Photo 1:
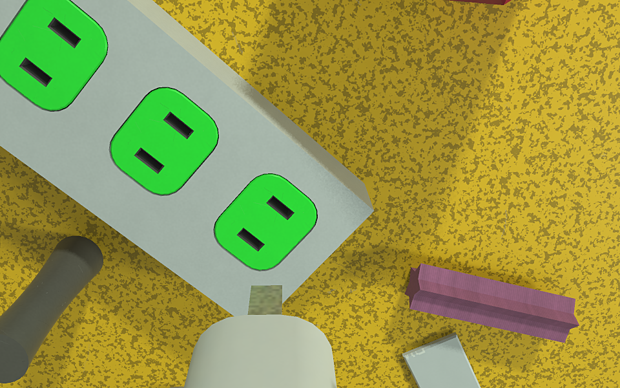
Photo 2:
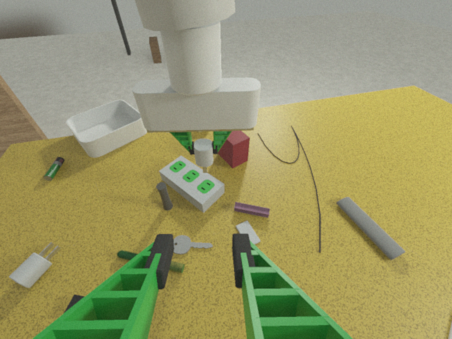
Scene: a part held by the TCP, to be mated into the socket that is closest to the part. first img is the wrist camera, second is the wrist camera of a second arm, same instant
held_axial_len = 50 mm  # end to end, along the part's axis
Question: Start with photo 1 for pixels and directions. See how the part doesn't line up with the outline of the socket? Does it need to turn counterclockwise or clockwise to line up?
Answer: clockwise

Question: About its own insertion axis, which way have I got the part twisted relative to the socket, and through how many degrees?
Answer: Counterclockwise, through 41.1 degrees.

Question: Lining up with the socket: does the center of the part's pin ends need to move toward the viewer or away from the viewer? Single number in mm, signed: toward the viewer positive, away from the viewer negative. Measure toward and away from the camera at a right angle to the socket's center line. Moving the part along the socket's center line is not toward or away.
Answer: 2.1
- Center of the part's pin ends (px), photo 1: x=267, y=314
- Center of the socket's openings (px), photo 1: x=265, y=223
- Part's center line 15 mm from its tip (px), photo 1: x=264, y=359
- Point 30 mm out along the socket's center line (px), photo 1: x=259, y=275
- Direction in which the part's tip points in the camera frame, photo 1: [-0.04, -0.35, 0.94]
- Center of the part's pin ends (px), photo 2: x=205, y=169
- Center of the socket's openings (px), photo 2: x=205, y=186
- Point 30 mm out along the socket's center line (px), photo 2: x=204, y=174
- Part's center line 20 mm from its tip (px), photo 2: x=204, y=160
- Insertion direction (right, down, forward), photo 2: [0.02, 0.73, 0.69]
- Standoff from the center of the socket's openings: 42.6 mm
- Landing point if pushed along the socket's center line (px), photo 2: x=207, y=187
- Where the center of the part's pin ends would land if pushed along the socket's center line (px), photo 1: x=274, y=231
